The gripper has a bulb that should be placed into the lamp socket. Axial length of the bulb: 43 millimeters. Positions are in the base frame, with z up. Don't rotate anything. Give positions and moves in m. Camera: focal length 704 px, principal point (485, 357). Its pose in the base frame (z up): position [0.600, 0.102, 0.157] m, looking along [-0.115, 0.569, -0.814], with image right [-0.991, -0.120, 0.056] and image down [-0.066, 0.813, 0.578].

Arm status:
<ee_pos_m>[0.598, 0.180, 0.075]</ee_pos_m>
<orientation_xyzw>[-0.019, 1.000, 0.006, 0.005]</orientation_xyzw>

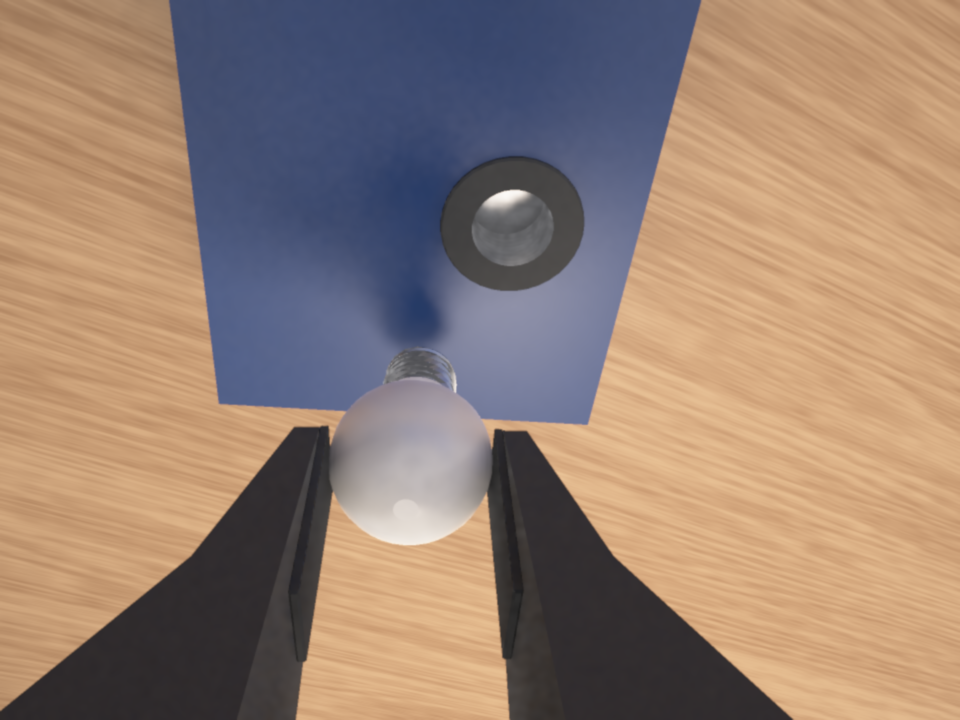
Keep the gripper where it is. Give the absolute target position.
[0.598, 0.180, 0.075]

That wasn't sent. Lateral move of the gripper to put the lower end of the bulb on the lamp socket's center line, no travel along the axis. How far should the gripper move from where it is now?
[-0.015, -0.029, 0.000]

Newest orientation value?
[-0.019, 1.000, 0.006, 0.005]
